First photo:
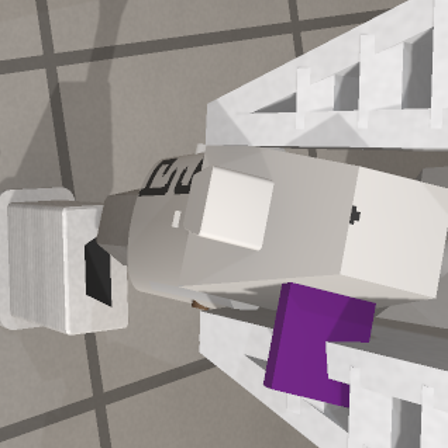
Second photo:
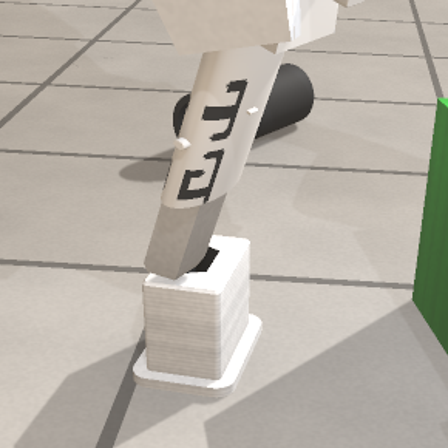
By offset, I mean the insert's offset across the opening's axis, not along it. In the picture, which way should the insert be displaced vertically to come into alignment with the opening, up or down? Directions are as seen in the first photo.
Down
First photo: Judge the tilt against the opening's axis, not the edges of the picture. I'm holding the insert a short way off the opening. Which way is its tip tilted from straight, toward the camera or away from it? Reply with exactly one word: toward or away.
away
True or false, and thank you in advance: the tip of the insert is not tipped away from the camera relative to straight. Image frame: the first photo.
False
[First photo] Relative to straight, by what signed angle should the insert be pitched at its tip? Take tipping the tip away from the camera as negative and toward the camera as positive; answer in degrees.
+19°
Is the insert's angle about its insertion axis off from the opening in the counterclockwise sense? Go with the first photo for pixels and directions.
No.
